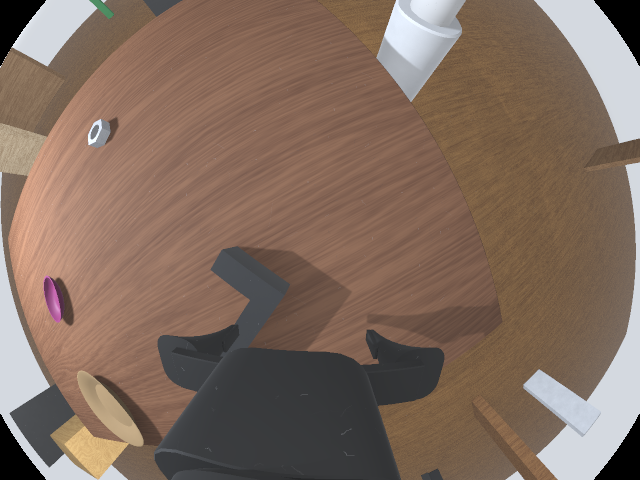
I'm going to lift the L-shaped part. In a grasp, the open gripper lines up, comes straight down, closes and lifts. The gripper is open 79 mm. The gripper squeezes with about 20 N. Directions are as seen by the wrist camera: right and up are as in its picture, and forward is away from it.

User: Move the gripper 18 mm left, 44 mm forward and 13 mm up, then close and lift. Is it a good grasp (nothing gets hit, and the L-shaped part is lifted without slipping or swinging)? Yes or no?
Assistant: Yes

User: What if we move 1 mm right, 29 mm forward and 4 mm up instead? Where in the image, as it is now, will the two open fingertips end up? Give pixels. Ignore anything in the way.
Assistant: [252, 310] and [359, 313]

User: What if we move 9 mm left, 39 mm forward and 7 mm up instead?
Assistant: [244, 302] and [345, 306]
